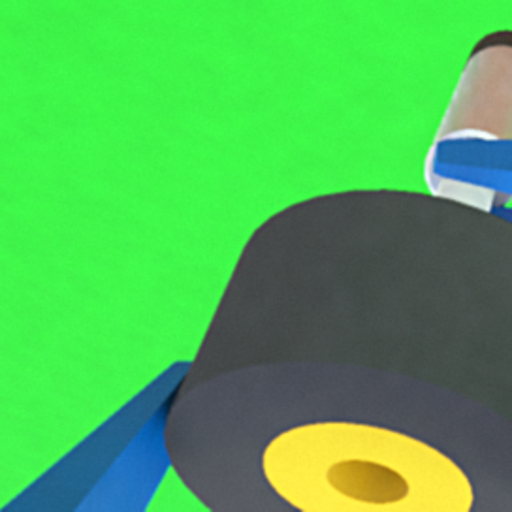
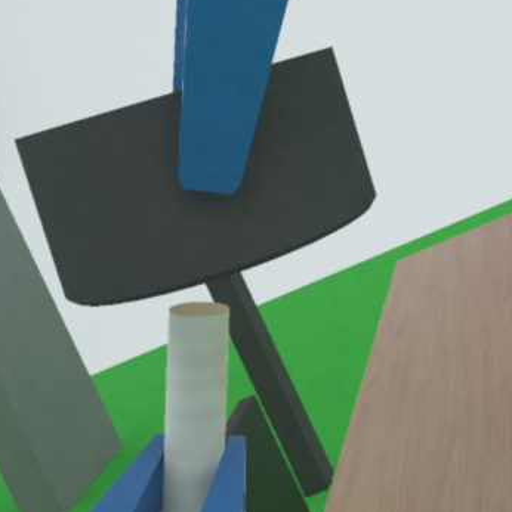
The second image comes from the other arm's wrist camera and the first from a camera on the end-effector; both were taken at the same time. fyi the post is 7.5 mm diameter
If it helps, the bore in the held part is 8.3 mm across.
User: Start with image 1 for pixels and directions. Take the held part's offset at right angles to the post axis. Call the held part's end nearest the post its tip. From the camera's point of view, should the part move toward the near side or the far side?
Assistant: Toward the far side.

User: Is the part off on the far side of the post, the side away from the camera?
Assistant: No

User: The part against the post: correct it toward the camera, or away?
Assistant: away

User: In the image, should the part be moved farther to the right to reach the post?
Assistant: Yes

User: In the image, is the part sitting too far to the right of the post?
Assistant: No

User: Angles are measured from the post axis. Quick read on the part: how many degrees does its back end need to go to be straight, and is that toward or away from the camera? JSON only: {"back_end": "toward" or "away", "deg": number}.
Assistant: {"back_end": "toward", "deg": 18}

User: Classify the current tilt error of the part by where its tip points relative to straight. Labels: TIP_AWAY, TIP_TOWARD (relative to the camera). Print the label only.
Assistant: TIP_TOWARD

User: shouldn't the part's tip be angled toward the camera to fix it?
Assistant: no
